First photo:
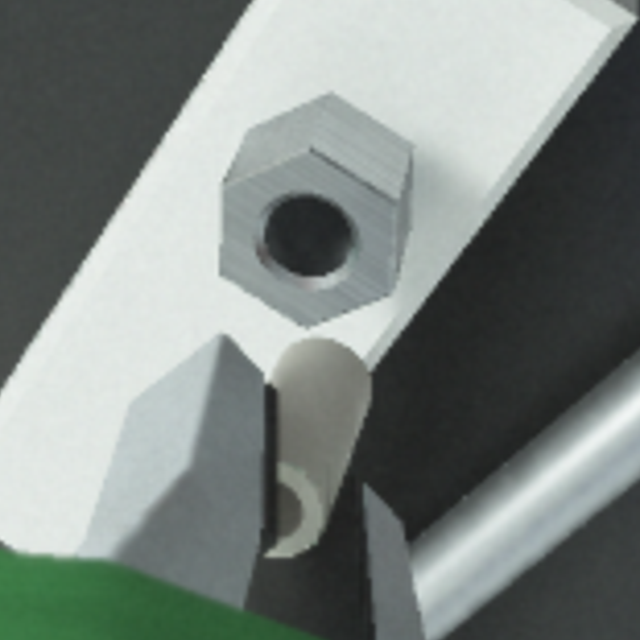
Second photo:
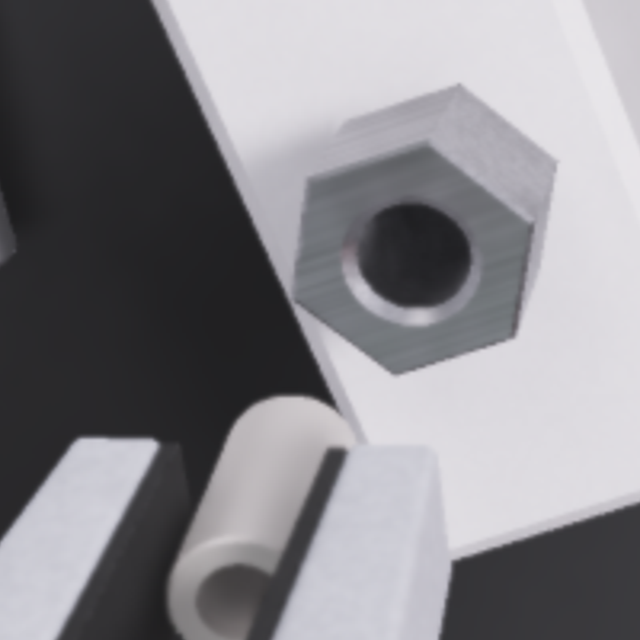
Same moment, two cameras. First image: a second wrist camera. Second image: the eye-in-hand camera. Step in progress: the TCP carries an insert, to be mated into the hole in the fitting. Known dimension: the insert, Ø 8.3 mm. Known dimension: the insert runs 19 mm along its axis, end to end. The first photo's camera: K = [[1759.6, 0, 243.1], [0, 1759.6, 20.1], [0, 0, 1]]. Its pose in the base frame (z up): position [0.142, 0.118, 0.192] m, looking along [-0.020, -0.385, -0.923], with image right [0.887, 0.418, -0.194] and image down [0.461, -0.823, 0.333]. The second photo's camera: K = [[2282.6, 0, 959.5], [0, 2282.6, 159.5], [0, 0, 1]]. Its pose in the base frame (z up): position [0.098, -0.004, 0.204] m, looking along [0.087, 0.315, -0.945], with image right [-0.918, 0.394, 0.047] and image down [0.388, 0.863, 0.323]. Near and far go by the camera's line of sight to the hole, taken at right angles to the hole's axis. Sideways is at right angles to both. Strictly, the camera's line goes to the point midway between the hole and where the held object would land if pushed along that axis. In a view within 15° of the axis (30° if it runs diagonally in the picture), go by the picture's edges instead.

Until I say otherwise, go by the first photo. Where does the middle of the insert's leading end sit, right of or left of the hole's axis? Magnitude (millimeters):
5.1 mm right

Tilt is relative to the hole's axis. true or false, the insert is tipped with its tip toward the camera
false

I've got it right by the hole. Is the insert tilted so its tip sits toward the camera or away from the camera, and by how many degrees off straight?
Tip away from the camera, 2°

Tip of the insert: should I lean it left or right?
Left.

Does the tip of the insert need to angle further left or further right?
Further left
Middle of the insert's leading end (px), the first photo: (322, 383)
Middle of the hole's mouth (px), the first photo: (306, 241)
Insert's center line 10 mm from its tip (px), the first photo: (296, 445)
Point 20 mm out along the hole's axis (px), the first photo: (268, 348)
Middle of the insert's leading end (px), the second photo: (292, 454)
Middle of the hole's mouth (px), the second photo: (411, 261)
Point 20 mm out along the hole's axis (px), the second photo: (357, 371)
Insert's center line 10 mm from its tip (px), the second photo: (267, 527)
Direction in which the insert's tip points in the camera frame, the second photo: [-0.12, -0.32, 0.94]
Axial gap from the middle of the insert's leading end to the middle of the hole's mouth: 24.3 mm
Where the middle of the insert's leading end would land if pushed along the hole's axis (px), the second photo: (367, 309)
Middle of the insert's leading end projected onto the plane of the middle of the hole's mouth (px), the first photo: (361, 247)
